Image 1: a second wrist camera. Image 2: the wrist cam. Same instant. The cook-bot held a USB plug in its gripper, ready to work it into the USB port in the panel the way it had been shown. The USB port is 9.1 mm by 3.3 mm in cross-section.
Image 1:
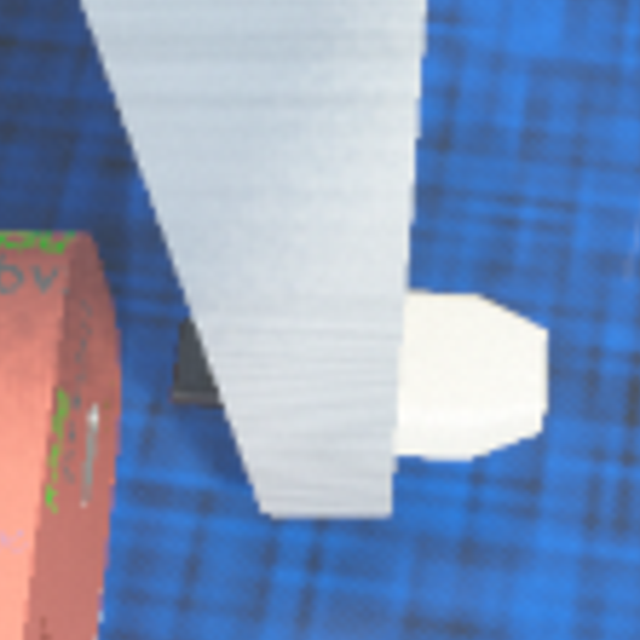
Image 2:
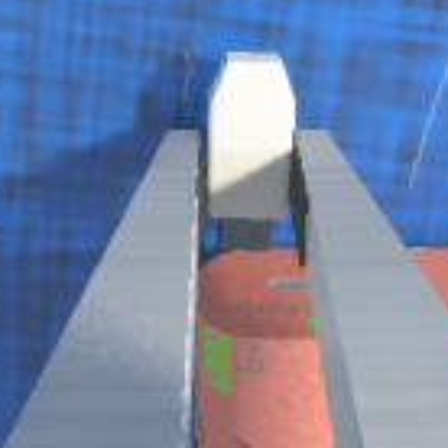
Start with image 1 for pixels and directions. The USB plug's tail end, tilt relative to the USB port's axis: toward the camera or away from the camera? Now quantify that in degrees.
1° toward

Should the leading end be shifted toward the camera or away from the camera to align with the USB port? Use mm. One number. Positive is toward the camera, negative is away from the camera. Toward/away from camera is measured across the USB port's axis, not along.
4

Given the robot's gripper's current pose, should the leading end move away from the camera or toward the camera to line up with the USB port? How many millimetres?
4 mm toward

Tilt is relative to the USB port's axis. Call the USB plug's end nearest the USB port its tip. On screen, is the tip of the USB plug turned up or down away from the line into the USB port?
up

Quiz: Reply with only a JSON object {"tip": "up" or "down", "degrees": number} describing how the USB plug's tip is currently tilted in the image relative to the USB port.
{"tip": "up", "degrees": 2}

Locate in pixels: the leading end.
(176, 361)

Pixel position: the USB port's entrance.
(90, 453)

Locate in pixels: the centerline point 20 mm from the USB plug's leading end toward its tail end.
(411, 374)

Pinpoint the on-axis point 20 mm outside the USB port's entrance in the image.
(329, 458)

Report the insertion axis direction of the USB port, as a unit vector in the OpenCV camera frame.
[-1.00, -0.02, 0.04]

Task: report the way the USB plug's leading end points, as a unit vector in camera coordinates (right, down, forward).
[-1.00, -0.06, 0.05]

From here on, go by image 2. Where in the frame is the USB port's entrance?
(297, 283)

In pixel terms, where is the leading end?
(243, 247)

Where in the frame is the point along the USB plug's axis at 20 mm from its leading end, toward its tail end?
(249, 128)

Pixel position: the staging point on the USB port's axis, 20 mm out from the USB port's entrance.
(300, 168)

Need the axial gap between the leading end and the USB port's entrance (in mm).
7

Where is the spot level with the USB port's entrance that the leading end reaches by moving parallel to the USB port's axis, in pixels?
(243, 284)

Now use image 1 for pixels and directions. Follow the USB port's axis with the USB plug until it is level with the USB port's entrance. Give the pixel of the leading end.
(99, 360)

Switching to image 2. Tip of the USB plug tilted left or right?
Left

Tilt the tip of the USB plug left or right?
Right
